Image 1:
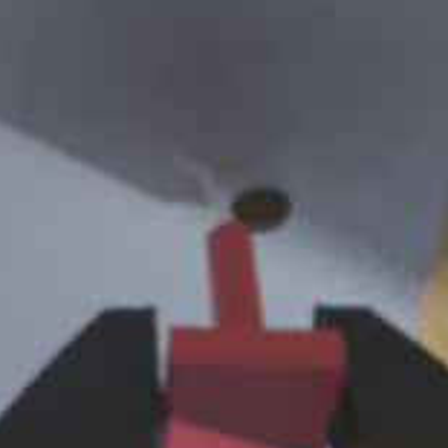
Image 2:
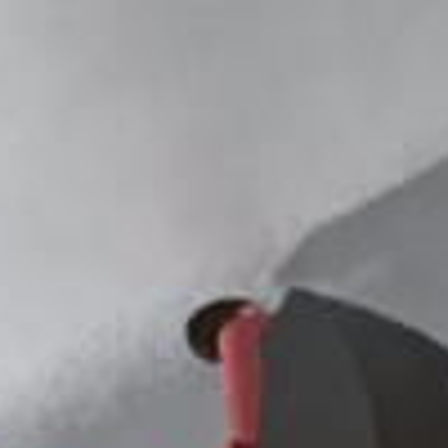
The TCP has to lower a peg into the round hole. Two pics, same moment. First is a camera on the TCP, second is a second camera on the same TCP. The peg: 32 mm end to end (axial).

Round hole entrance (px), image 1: [260, 210]
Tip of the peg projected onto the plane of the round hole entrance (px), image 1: [225, 211]
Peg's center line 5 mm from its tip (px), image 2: [256, 350]
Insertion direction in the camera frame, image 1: [-0.01, -0.61, 0.79]
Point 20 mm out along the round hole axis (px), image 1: [279, 324]
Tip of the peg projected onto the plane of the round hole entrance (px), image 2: [249, 295]
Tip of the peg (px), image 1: [226, 221]
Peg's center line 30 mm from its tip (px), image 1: [247, 406]
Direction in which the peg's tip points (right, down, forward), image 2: [-0.01, -0.60, 0.80]
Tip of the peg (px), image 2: [251, 311]
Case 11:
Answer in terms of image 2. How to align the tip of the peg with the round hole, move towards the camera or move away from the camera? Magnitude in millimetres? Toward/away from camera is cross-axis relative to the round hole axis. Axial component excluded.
Away, 3.9 mm
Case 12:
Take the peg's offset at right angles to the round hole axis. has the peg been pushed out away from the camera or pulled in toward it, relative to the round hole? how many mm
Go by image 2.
pulled in toward the camera, 3.9 mm
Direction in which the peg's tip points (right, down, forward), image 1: [0.00, -0.61, 0.79]
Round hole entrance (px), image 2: [229, 332]
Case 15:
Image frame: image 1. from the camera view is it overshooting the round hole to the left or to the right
to the left
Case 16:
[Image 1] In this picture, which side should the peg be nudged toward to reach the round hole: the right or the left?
It should be nudged toward the right.
